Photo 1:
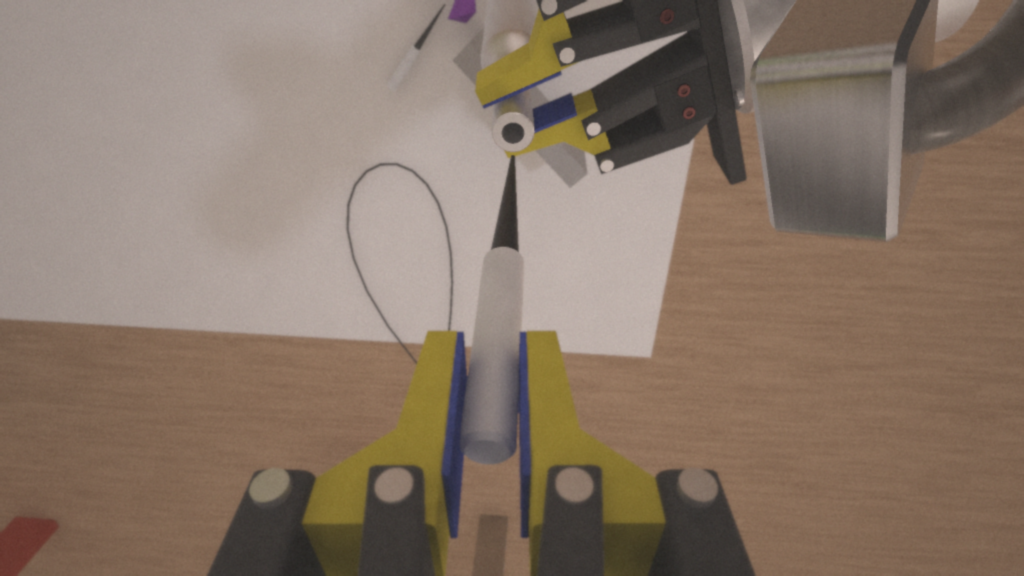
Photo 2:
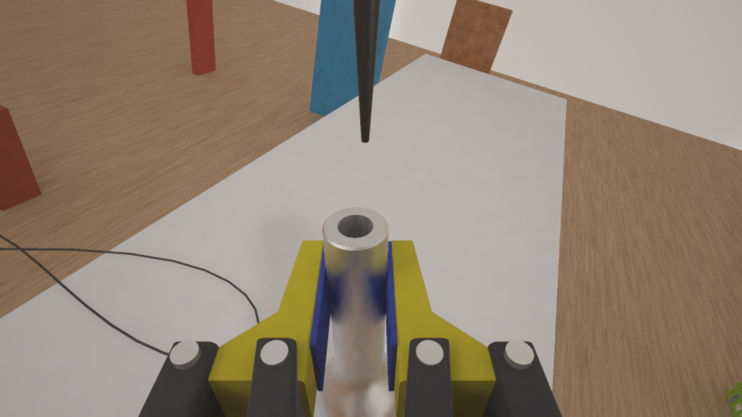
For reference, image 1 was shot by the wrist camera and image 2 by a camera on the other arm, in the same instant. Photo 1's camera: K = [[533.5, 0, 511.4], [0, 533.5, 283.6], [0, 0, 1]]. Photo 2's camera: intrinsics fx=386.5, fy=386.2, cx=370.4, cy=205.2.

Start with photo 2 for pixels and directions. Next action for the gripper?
Tilt the held nozzle's tail end 2 deg toward the viewer, pivoting on its tip. Move the held nozzle 0.002 m to the left and 0.001 m away from the viewer. Then slide it straight in.
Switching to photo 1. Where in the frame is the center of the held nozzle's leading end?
(512, 157)
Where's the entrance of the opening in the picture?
(513, 133)
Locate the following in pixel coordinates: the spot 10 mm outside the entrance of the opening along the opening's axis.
(513, 148)
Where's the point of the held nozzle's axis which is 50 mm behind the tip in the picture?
(503, 270)
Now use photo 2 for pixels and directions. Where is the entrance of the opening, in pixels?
(355, 226)
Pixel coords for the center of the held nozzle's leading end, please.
(365, 141)
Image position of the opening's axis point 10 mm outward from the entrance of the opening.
(354, 185)
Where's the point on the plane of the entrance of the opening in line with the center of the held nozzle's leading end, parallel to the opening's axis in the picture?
(366, 228)
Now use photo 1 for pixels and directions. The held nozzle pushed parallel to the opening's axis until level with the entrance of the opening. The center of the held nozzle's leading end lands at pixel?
(512, 126)
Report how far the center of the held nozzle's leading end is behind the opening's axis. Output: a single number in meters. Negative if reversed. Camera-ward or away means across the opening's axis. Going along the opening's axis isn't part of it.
-0.002
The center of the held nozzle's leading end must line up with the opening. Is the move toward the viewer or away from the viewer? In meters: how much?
Away, 0.002 m
